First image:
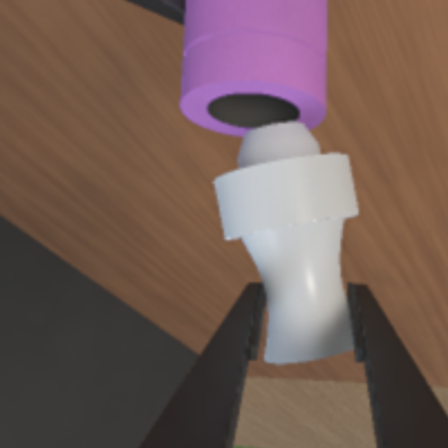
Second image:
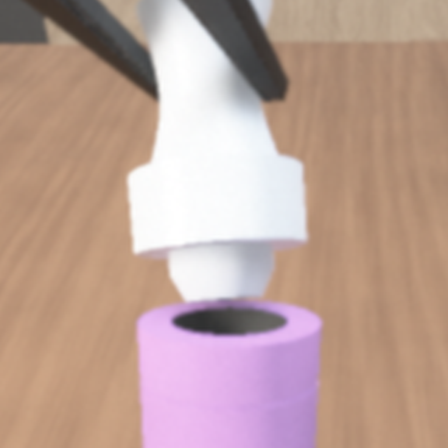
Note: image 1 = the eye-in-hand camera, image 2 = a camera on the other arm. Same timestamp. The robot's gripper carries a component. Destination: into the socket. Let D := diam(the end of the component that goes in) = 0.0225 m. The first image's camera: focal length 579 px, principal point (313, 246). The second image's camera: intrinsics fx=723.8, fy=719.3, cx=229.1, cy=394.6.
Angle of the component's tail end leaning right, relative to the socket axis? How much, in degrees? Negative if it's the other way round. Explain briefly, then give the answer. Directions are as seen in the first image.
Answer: Tip at (274, 130)
50 mm back along its center line: (308, 311)
If it were straight, that would be at (269, 316)
The difference has a component of 40.5 px right
At about 3.77 px/mm, that's 40.5 / 3.77 = 10.7 mm
Its tail end leans asin(10.7 / 50) = 12° that way, so its tip points left
Final answer: +12
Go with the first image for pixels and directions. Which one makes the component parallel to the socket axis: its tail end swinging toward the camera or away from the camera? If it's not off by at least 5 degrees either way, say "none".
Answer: Toward
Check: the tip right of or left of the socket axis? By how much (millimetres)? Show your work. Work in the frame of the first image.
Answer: Tip at (274, 130), socket at (254, 112)
Gap along the axis ≈ 2.9 mm
Pushed straight in, it lands at (274, 120)
Its miss has a component of 20.8 px right
Scale that way ≈ 3.76 px/mm
Offset = 20.8 / 3.76 = 5.5 mm
Final answer: Right, 5.5 mm
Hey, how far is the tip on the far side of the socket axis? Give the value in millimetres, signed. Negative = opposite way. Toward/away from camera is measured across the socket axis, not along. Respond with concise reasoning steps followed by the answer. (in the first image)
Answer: The first image: tip at (274, 130), socket at (254, 112)
The second image: tip at (224, 299), socket at (229, 320)
Let g be the gap along the axis, d the offset away from the first image's camera, and s the offset to the right in the first image
s ≈ 5.5 mm
In the first image it looks 4.5 mm out along the axis: 0.93 g + 0.38 d - 0.01 s = 4.5
In the second image it looks -1.1 mm across the axis (right is positive): 0.63 d - 0.78 s = -1.1
Solving: g = 2.8 mm, d = 5.1 mm
Final answer: +5.1
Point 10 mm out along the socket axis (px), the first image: (252, 148)
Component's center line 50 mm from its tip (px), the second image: (207, 60)
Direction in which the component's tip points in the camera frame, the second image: [0.07, 0.99, 0.10]
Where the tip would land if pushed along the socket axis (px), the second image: (224, 311)
